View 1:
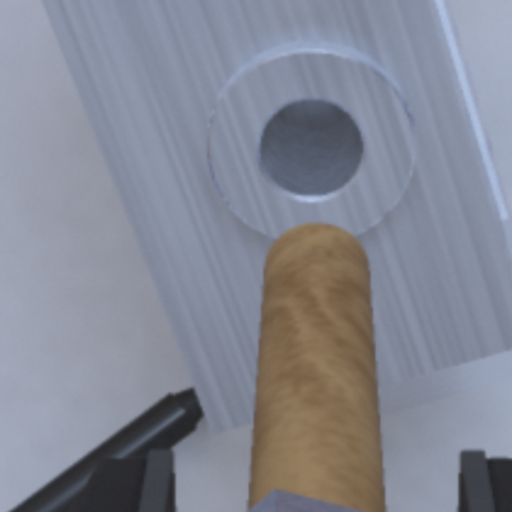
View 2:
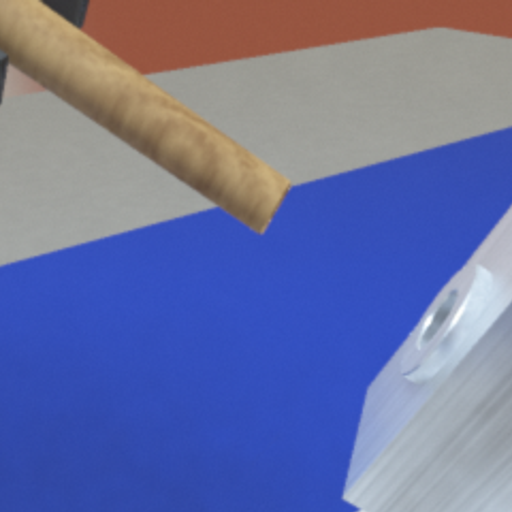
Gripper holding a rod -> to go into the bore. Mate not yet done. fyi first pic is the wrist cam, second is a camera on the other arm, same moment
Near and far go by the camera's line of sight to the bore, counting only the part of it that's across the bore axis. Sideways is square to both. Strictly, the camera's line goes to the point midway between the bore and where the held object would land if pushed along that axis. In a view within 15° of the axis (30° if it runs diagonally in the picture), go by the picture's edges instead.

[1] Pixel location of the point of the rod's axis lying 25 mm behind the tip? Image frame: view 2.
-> (162, 129)

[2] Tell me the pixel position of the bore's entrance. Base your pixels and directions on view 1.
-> (311, 150)

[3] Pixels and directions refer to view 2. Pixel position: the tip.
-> (277, 209)

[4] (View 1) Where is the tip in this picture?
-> (316, 269)

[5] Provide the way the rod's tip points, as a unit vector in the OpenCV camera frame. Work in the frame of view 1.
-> [0.00, -0.39, 0.92]

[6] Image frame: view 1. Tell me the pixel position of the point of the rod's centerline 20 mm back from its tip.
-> (316, 349)

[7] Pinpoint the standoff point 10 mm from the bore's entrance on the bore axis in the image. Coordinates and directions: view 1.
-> (311, 177)

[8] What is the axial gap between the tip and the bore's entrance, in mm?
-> 39

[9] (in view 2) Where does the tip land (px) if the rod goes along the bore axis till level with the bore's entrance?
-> (436, 320)

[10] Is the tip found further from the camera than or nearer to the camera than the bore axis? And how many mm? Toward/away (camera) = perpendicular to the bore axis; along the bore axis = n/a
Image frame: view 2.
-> 1 mm nearer

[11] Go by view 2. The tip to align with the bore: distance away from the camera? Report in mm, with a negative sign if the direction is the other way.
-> +1

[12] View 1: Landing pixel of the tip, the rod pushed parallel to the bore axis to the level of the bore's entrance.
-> (316, 149)

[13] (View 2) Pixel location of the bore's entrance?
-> (436, 318)

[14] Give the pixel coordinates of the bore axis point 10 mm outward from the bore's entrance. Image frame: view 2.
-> (398, 291)
